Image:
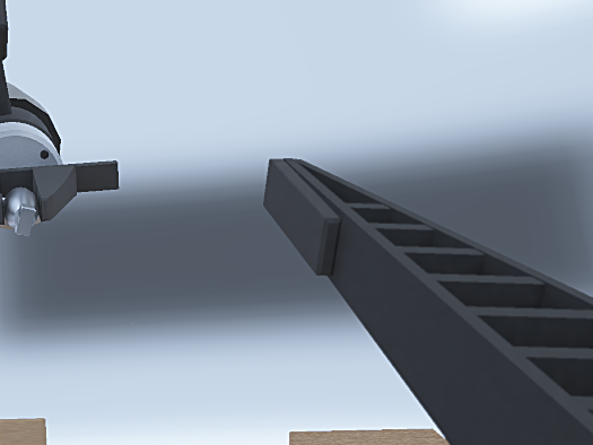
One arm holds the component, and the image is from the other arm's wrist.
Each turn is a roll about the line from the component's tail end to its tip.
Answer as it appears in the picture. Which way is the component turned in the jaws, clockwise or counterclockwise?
clockwise
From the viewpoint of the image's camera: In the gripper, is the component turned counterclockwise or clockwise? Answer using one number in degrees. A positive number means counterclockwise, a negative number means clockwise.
-17.9
